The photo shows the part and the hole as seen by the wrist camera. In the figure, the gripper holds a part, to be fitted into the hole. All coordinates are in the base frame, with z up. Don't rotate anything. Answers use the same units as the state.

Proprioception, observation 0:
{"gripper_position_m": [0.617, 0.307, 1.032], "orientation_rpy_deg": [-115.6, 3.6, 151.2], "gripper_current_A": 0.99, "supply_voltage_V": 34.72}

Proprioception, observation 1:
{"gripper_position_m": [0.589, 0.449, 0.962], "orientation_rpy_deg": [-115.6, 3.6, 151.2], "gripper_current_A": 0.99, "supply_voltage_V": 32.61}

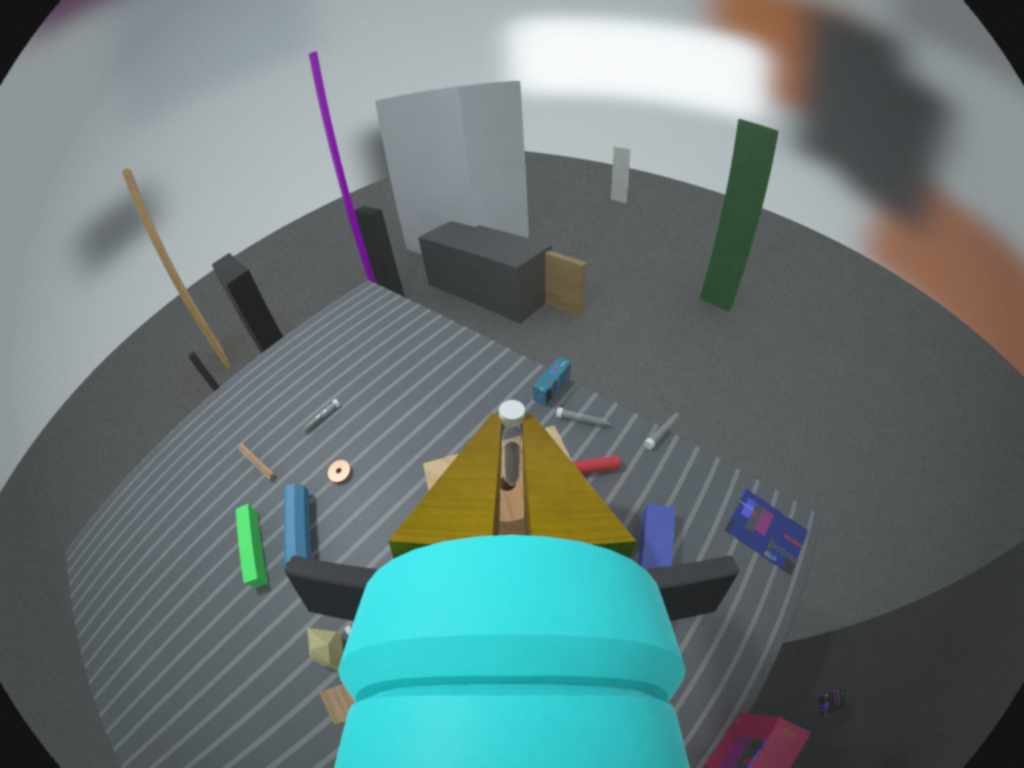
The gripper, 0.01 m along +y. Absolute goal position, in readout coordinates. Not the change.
[0.589, 0.459, 0.962]
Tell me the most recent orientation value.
[-115.6, 3.6, 151.2]
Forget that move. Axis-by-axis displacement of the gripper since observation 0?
[-0.028, 0.142, -0.070]
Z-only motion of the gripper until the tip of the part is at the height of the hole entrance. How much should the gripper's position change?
[0.000, 0.000, -0.009]
